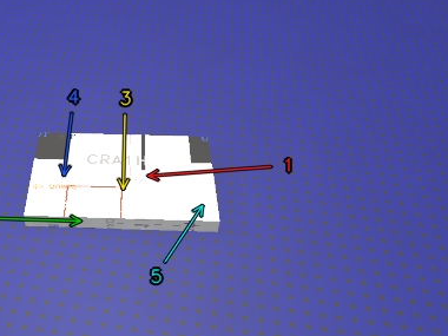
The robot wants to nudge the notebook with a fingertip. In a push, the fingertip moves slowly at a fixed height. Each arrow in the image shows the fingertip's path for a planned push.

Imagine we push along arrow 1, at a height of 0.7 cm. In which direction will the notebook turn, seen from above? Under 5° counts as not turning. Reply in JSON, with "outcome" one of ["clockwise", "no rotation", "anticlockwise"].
{"outcome": "no rotation"}

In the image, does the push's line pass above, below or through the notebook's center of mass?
Through it

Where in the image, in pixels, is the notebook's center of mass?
(122, 178)

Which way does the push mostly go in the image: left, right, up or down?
left

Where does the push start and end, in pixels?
From (271, 166) to (148, 175)
